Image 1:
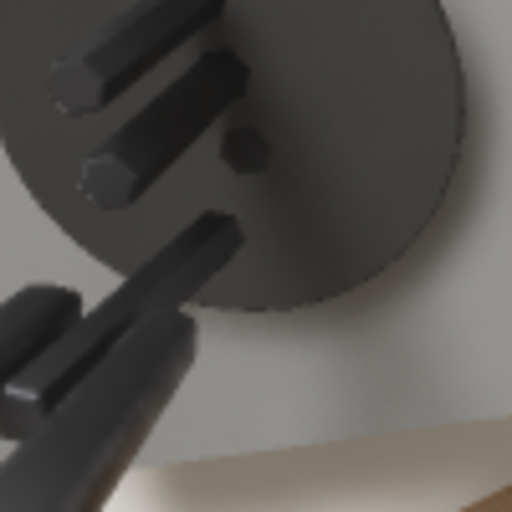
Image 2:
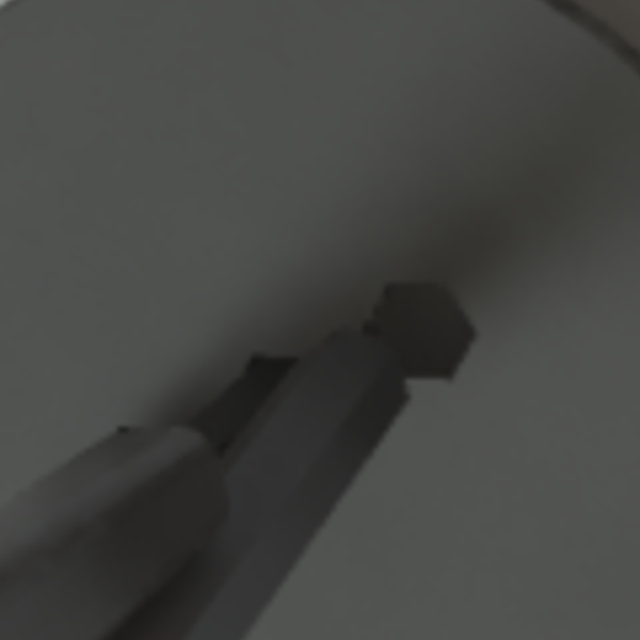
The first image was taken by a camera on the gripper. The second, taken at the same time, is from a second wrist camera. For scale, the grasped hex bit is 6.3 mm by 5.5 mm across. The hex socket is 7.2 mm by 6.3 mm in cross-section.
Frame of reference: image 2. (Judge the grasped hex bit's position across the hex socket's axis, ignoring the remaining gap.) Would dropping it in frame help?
Yes
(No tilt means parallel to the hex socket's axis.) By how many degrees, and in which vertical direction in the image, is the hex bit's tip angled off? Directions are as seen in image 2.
5° up
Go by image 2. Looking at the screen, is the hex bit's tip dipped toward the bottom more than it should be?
No
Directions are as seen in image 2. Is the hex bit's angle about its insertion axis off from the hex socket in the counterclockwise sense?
No.
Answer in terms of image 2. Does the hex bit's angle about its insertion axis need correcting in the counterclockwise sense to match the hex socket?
Yes.
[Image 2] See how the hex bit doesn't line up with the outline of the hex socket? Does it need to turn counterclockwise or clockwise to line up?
counterclockwise
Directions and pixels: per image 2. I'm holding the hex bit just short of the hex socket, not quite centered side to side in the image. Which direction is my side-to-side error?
Rightward.
